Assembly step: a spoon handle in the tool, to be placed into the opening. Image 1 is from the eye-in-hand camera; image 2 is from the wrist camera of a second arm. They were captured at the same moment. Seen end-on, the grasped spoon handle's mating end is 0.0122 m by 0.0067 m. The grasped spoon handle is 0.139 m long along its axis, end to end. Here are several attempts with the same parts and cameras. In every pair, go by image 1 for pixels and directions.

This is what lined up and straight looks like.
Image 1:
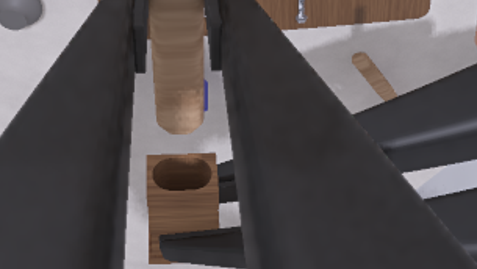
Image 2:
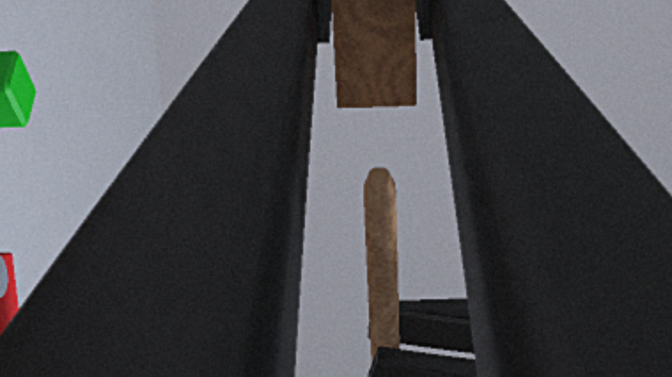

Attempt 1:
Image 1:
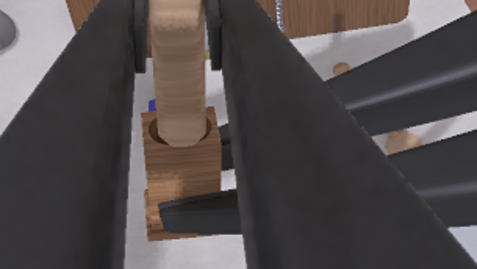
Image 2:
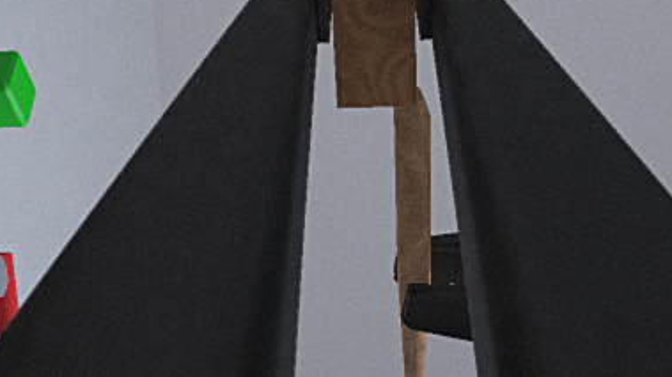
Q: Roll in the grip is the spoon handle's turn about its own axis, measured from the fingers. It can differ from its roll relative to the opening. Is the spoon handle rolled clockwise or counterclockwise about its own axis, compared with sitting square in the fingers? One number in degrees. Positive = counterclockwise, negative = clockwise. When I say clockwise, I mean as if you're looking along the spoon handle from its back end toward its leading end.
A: 0
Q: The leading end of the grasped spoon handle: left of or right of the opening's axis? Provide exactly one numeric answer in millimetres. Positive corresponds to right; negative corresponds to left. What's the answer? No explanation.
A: 0.5
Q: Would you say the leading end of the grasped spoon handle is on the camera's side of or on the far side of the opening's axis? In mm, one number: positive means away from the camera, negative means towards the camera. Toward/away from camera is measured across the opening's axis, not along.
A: -6.9
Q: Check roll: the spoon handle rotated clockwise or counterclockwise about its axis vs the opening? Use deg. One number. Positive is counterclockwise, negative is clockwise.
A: -4
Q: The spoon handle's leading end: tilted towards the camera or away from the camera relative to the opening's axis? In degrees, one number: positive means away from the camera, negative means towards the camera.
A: 0
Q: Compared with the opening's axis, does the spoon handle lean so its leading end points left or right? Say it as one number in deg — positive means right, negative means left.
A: 0

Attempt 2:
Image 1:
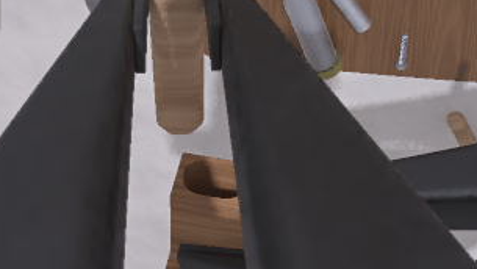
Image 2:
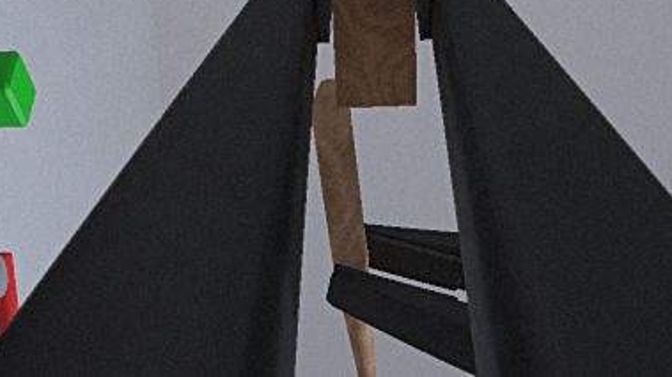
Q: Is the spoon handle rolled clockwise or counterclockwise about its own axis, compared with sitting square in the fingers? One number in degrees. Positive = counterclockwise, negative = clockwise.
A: -1
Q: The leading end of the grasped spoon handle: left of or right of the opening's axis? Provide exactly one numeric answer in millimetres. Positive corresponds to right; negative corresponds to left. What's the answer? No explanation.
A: -9.3
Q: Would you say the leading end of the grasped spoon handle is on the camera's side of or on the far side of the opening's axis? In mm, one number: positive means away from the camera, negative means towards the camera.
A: 12.1
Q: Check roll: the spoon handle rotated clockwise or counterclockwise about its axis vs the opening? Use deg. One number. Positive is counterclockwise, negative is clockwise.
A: 13
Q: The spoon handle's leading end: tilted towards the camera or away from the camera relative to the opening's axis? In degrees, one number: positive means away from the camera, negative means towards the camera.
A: 3
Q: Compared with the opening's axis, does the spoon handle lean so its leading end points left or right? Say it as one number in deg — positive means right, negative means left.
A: 1

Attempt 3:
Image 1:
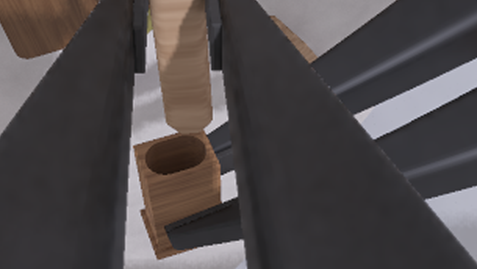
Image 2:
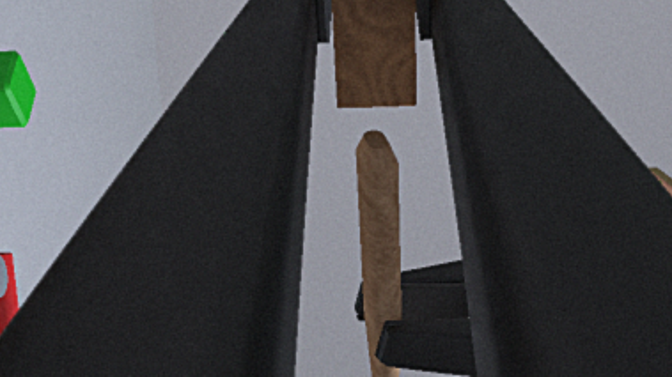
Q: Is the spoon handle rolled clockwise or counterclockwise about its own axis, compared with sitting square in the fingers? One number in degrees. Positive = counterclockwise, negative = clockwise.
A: 0
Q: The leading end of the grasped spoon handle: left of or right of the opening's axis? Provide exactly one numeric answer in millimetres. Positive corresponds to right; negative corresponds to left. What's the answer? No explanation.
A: 4.6
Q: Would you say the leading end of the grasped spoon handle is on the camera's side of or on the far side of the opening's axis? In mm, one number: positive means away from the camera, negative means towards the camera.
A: 1.5
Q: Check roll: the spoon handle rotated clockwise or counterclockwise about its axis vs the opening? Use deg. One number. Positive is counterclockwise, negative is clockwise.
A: -17
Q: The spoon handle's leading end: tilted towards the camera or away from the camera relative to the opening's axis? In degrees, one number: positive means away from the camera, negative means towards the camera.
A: 0
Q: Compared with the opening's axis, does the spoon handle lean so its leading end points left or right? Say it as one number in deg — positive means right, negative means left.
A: 1
